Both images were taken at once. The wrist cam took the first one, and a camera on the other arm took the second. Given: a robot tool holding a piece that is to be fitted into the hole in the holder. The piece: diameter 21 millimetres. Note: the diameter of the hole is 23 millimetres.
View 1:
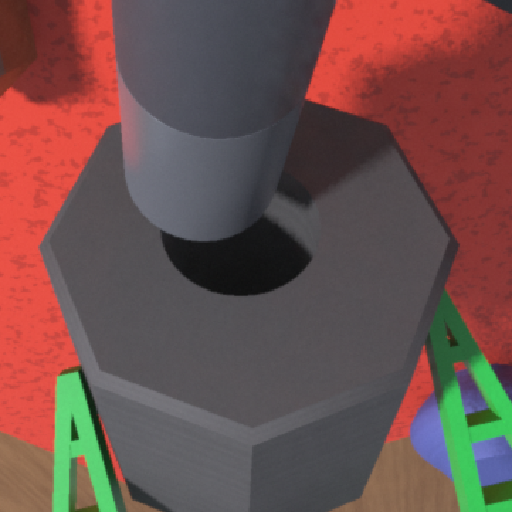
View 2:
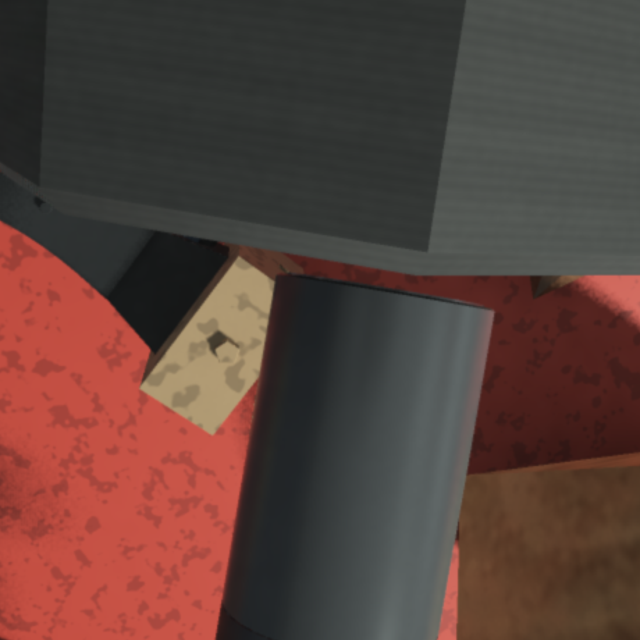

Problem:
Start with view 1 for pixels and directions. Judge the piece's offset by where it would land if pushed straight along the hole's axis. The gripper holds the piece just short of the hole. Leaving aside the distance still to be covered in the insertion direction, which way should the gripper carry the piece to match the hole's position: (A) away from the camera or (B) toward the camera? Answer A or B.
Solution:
B

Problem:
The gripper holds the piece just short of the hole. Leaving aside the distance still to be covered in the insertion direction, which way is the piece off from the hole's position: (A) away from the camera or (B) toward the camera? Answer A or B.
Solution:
A

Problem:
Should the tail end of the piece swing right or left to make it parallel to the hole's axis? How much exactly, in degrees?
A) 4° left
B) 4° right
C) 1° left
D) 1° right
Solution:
A

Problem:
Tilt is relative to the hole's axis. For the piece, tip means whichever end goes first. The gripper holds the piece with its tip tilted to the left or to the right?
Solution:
The tip is tilted to the left.

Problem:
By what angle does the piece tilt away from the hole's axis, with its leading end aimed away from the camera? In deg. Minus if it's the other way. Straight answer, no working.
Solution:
12

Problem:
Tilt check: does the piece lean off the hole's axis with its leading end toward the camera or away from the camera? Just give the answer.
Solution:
away
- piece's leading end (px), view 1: (201, 168)
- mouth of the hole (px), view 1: (240, 225)
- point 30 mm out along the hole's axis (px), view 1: (242, 83)
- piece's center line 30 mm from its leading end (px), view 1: (215, 53)
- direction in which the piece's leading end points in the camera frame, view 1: [-0.09, 0.21, 0.97]
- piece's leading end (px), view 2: (385, 288)
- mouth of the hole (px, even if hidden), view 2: (348, 199)
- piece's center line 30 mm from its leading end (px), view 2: (333, 597)
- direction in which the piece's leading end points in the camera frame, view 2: [0.17, -0.99, -0.03]
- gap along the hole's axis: 9 mm
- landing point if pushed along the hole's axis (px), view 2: (398, 199)
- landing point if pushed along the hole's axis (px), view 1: (203, 204)
